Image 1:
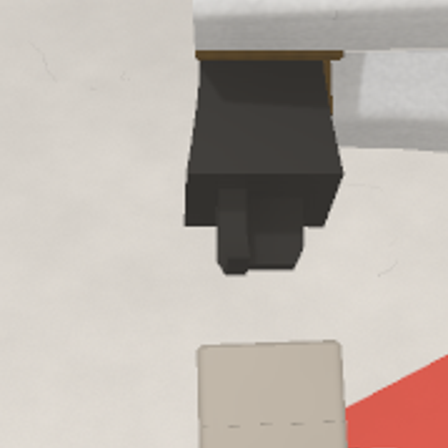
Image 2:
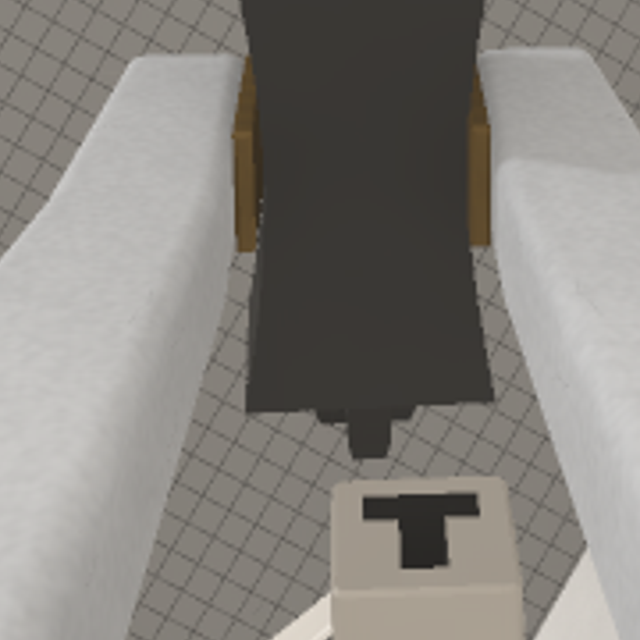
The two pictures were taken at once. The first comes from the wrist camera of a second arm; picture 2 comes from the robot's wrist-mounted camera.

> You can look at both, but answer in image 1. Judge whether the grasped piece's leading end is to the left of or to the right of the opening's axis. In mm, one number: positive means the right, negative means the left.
-0.3

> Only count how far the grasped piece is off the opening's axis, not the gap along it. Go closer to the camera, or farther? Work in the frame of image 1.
Farther.

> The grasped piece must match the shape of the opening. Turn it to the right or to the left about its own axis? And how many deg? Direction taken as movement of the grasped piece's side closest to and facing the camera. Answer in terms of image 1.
3° left

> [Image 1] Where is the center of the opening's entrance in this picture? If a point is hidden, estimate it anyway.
(267, 354)

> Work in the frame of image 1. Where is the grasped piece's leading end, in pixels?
(260, 267)

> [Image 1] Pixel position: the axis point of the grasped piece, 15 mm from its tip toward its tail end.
(258, 130)

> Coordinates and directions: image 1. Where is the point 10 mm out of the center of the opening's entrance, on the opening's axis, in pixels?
(263, 261)

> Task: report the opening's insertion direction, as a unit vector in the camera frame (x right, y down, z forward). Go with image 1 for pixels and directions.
[0.04, 0.94, -0.33]

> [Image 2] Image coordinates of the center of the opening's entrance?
(422, 529)

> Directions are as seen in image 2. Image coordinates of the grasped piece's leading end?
(366, 432)

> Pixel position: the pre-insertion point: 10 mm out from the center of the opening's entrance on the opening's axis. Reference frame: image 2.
(418, 414)

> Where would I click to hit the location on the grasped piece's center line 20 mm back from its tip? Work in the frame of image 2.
(362, 194)

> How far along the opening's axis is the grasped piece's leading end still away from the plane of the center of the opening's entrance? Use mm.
8.3 mm

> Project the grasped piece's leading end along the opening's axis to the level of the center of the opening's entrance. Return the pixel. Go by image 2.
(370, 528)

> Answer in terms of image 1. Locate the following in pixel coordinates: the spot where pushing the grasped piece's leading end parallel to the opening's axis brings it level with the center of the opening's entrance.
(263, 347)
